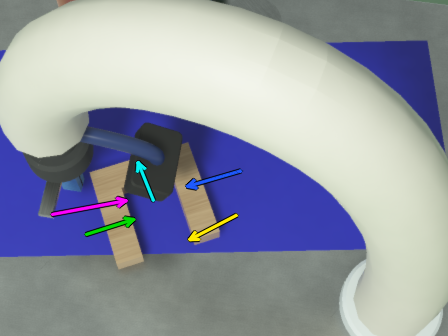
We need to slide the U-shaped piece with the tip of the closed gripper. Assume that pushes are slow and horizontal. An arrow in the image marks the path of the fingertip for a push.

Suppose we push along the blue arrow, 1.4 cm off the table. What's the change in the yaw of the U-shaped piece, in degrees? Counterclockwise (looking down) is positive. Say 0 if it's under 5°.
0
